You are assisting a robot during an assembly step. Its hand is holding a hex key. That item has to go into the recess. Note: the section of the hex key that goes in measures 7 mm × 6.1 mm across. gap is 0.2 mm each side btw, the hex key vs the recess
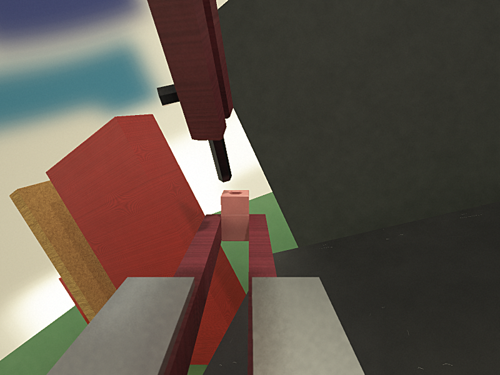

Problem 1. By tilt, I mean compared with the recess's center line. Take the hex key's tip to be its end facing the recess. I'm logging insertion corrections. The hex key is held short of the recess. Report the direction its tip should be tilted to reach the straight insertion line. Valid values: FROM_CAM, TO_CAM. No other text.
TO_CAM
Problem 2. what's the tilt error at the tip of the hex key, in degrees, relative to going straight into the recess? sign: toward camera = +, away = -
-32°
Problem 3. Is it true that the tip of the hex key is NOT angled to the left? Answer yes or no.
yes
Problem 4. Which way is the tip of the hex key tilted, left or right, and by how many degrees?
Right, 8 degrees
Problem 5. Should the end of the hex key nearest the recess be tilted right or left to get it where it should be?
left
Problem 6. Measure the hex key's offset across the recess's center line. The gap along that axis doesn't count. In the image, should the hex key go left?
No
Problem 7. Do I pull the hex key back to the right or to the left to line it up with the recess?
right
